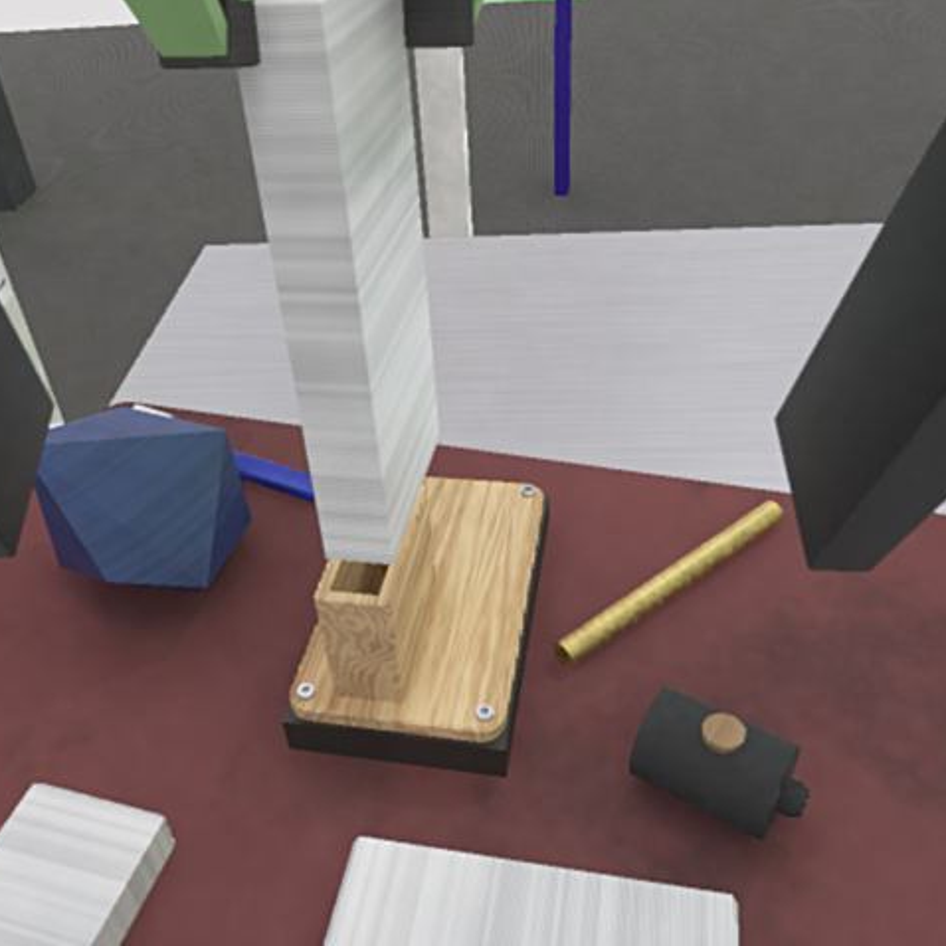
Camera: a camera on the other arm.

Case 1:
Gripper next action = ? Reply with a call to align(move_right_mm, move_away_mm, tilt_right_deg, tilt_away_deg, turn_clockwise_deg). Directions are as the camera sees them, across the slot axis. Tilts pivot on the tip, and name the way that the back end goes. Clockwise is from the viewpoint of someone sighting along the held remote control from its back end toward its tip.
align(-4.6, 54.6, 0, -3, 0)
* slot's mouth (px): [373, 538]
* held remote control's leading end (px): [387, 497]
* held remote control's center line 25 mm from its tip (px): [374, 390]
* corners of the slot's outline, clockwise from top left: [368, 488], [414, 491], [379, 595], [328, 590]
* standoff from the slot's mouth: 59.4 mm
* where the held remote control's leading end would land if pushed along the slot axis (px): [413, 687]
